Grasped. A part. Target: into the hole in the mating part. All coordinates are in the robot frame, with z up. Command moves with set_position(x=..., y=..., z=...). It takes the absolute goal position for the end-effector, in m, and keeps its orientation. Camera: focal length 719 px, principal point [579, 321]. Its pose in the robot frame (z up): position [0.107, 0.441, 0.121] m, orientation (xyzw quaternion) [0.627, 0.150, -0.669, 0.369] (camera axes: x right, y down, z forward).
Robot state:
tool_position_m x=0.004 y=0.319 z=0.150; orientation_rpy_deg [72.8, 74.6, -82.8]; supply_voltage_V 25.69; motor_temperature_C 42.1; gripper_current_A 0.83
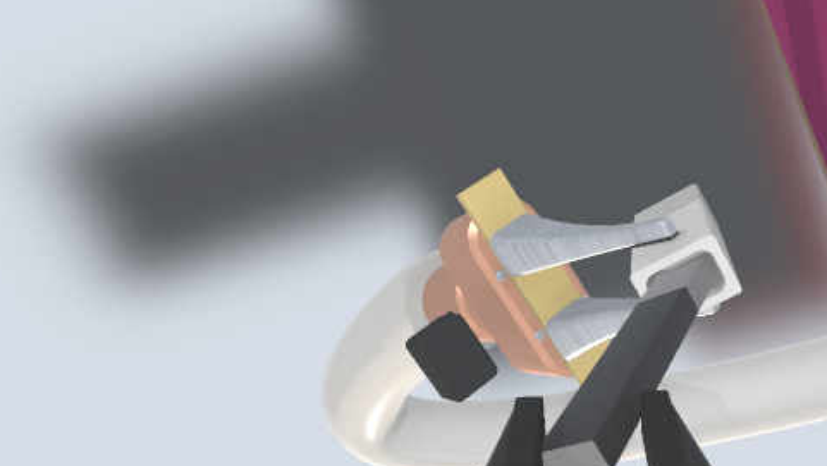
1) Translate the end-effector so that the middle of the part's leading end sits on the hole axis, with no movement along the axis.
set_position(x=0.006, y=0.313, z=0.151)
